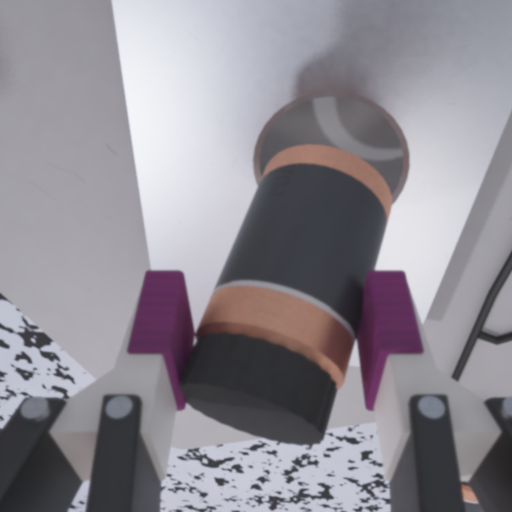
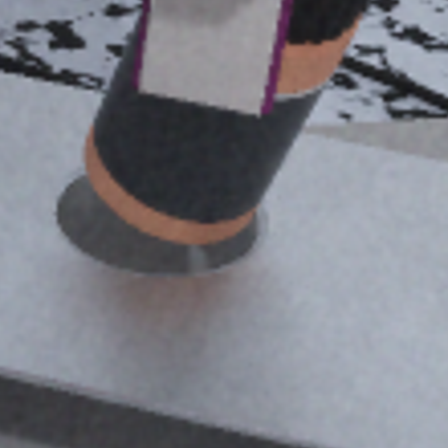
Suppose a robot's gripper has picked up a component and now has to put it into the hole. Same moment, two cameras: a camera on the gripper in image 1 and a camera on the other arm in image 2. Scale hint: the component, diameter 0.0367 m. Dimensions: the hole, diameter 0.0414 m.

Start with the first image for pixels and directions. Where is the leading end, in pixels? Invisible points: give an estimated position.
(328, 190)
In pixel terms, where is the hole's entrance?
(329, 169)
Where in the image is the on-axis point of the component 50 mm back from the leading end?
(273, 347)
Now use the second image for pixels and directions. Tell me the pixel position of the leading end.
(168, 177)
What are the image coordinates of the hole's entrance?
(158, 212)
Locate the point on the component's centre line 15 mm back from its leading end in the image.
(193, 127)
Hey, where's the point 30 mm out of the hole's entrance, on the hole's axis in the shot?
(171, 83)
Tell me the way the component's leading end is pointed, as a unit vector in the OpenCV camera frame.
[-0.31, 0.67, 0.67]
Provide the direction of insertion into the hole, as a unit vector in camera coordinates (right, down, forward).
[-0.08, 0.87, 0.49]
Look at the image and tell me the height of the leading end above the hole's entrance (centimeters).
0.87 cm
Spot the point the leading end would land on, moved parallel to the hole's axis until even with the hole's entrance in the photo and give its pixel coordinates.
(165, 214)
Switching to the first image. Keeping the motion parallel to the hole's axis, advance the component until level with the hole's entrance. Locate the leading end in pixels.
(329, 173)
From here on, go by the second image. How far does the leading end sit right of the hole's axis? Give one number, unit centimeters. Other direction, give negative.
0.14
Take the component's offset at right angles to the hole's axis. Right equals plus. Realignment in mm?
-1.4 mm
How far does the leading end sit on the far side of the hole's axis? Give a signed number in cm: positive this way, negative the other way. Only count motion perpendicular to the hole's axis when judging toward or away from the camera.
-0.02
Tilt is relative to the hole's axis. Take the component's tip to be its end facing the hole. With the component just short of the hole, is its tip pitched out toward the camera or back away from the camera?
Back away from the camera
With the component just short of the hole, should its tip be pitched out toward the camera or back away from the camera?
Out toward the camera
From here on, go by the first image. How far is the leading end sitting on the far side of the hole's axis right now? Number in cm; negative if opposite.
0.14
